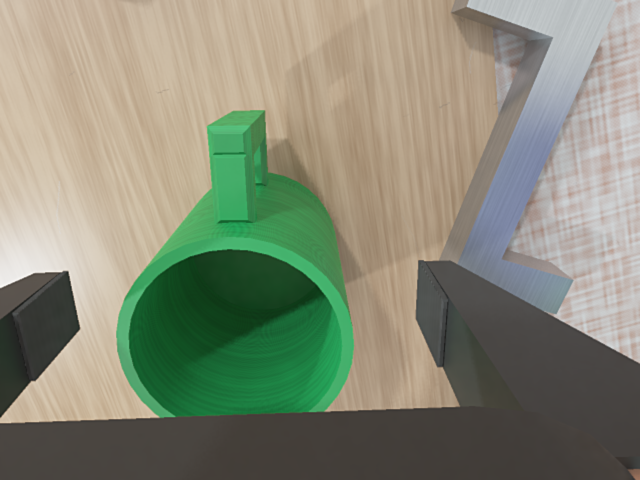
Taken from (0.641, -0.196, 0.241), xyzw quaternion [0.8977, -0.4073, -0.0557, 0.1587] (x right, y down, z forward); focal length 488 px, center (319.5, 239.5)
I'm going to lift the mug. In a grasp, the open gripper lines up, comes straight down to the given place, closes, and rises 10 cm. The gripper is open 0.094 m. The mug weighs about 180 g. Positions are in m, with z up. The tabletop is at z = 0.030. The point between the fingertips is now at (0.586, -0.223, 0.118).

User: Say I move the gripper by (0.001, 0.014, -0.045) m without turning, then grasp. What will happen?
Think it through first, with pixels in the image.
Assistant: Open fingertips: (98, 218) and (363, 211)
Their height above the table: 0.044 m
Way in: clear.
The fingers overlap it by 0.044 m from their tips.
Width at the pads: 0.053 m
Once gripped, the pads press on it head-on.
Weight: about 180 g
Center of mass: (252, 264), 0.021 m horizontally from the middle of where it's gripped
The pads can hold that.
Answer: It's held firmly, and lifts cleanly.

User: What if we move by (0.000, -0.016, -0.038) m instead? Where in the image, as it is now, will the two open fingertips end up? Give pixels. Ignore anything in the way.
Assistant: (162, 279) and (425, 271)

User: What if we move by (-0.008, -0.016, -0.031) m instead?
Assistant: (141, 303) and (412, 295)

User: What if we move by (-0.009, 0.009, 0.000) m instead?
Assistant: (29, 304) and (370, 294)

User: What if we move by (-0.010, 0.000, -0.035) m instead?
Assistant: (103, 274) and (373, 266)

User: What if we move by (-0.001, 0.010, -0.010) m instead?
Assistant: (59, 267) and (382, 257)

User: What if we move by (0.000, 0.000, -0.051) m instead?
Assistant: (135, 239) and (387, 232)

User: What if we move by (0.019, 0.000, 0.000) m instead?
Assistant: (114, 251) and (466, 240)
